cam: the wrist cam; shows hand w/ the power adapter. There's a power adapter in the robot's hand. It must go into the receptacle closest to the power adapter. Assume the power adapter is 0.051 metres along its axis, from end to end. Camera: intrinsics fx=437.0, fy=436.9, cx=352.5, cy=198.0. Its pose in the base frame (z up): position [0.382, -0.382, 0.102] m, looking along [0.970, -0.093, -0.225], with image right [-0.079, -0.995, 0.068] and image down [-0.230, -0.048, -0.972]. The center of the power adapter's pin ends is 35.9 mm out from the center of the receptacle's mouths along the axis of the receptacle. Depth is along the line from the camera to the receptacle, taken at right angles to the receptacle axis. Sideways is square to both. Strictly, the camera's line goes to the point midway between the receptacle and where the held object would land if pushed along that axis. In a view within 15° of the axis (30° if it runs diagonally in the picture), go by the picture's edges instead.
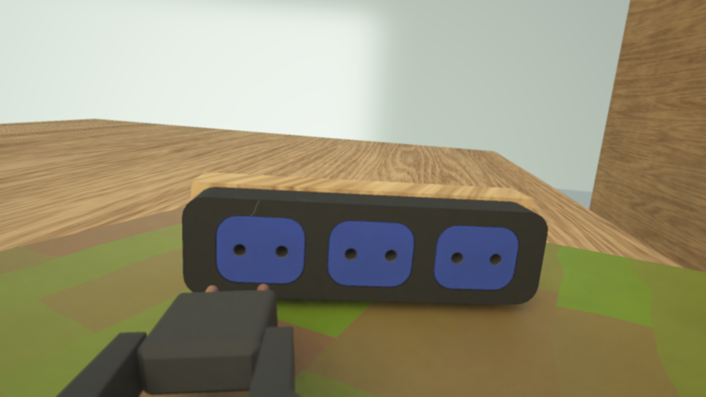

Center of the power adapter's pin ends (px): [238, 289]
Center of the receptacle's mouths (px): [260, 250]
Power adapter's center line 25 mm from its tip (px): [222, 323]
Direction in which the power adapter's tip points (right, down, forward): [-0.05, -0.24, 0.97]
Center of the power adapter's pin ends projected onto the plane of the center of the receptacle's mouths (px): [252, 255]

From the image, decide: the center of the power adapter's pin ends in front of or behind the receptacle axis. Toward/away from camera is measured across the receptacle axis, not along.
Behind

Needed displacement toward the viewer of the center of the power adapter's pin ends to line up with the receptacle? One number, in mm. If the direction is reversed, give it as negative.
4

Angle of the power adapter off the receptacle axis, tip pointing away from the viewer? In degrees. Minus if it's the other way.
-1

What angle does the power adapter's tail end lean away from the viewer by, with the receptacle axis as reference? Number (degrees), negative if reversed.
1

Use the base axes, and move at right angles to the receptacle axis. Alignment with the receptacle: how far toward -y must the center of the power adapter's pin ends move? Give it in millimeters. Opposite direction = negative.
4

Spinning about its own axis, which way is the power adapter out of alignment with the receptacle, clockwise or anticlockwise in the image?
It's out anticlockwise.

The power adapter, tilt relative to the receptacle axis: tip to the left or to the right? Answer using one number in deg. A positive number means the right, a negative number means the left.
1

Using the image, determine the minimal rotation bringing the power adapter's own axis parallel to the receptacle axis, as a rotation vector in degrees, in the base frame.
[0, 0, 2]

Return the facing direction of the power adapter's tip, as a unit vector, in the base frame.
[1.00, -0.03, 0.01]

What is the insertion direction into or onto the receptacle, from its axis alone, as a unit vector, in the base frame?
[1.00, 0.00, 0.00]
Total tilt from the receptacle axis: 2 deg
